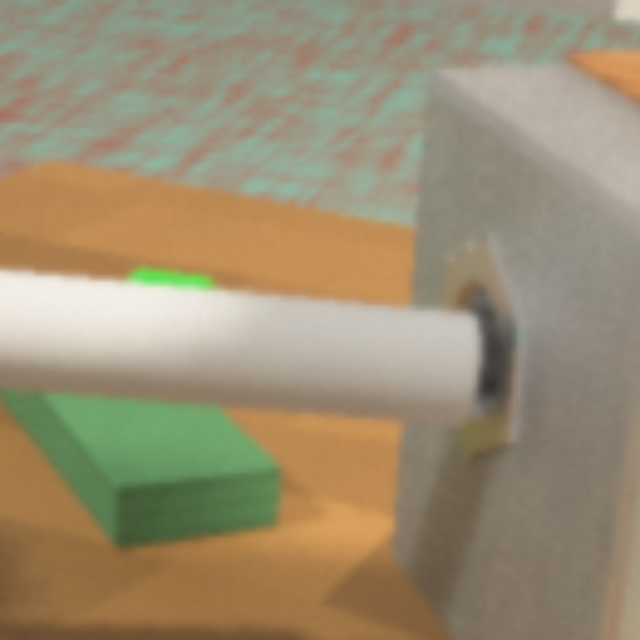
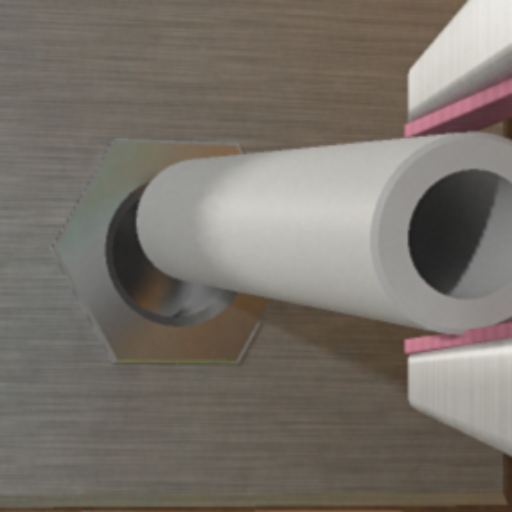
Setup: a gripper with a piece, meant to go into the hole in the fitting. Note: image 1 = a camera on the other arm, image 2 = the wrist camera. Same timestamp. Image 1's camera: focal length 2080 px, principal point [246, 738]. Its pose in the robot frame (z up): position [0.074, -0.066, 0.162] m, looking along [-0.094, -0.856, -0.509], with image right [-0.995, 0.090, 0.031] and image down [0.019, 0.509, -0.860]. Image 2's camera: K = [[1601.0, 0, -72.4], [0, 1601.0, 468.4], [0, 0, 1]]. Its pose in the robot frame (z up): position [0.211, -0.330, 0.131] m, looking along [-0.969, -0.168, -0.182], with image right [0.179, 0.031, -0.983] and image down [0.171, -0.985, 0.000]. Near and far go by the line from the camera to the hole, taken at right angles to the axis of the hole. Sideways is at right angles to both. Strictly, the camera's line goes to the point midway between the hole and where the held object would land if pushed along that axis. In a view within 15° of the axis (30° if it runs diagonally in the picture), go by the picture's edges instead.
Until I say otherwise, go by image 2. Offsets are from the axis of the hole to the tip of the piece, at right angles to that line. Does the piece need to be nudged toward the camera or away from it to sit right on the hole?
Toward it

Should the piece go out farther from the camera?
No
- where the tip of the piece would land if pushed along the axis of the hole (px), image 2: [188, 223]
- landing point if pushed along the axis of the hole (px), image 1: [483, 369]

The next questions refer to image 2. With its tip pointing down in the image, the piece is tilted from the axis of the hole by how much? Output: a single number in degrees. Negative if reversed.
-7

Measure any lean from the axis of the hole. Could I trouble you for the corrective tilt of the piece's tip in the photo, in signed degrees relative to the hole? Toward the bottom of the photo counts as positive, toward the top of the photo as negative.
+7°

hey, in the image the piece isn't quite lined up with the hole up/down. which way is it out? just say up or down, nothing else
up
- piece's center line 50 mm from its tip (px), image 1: [100, 339]
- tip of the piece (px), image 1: [465, 370]
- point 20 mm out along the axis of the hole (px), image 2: [235, 228]
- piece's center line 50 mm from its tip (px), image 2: [328, 227]
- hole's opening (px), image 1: [475, 349]
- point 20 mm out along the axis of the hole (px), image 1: [337, 358]
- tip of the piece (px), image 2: [196, 220]

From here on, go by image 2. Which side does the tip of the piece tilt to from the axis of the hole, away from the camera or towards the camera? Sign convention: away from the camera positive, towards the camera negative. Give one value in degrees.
9

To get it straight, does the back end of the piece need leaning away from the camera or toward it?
Away from the camera
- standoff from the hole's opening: 2.7 mm
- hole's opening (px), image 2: [177, 251]

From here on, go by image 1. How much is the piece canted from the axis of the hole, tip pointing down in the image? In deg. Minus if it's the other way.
8

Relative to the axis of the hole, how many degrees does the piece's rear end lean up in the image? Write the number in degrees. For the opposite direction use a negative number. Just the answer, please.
8

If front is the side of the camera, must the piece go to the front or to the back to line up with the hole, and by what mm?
To the back, 2.8 mm.

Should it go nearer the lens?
No
